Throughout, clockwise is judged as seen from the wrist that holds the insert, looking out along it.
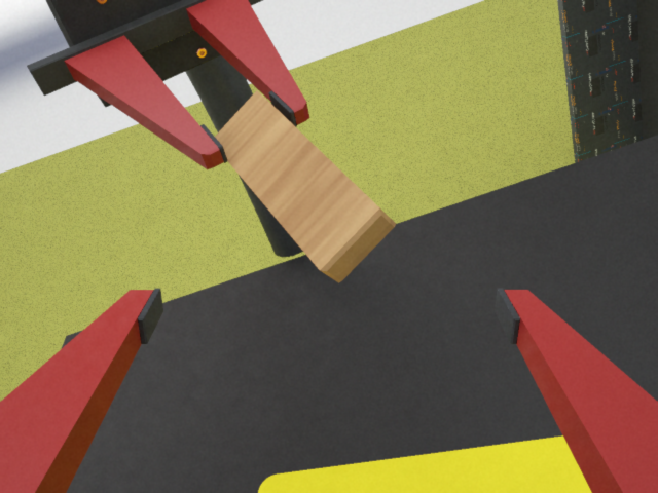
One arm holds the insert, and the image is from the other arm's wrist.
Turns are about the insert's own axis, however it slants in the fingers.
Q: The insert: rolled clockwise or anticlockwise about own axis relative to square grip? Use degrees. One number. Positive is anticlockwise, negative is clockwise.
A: -26

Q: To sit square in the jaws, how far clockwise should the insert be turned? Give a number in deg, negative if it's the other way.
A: -26
